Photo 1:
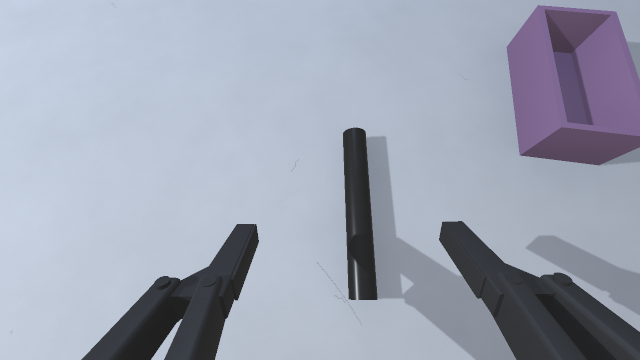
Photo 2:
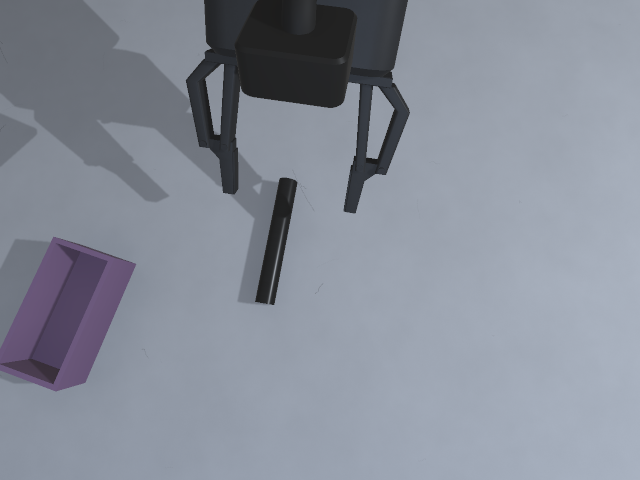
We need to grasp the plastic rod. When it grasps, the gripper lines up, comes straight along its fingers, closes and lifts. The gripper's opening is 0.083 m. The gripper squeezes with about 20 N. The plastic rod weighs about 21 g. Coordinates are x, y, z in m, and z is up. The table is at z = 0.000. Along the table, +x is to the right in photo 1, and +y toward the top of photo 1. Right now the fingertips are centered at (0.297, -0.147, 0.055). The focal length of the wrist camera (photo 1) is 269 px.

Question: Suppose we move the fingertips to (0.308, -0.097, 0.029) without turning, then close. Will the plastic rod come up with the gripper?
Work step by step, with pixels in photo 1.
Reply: Open fingertips: (292, 158) and (428, 156)
Their height above the table: 0.029 m
Way in: clear.
Between the pads: nothing. They close 0.013 m short of it.
Answer: No.

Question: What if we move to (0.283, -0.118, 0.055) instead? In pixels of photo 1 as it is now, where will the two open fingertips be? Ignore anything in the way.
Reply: (234, 174) and (401, 171)

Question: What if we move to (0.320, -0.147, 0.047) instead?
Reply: (309, 235) and (482, 233)
